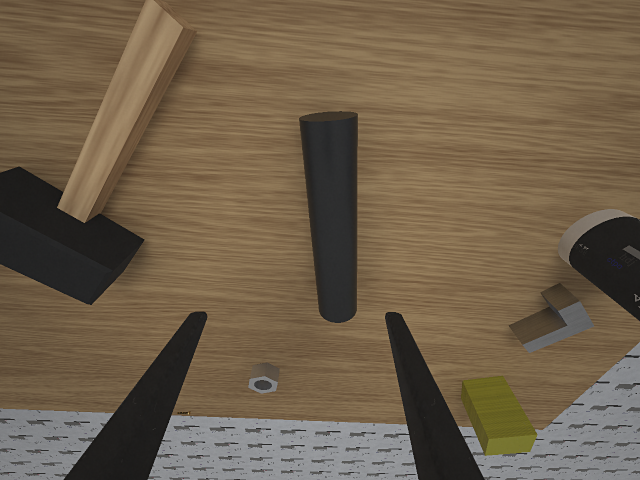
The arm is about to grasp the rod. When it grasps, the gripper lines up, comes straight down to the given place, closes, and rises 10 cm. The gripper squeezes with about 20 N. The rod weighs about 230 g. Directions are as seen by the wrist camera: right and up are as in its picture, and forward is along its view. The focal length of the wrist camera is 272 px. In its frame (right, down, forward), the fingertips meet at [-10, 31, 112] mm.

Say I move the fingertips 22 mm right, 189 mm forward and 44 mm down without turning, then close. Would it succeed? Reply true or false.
false

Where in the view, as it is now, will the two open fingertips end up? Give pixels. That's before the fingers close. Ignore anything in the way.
[298, 308] and [364, 308]

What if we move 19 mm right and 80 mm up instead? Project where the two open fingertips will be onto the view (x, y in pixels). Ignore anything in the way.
[253, 119] and [431, 119]

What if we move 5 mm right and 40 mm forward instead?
[246, 295] and [377, 295]
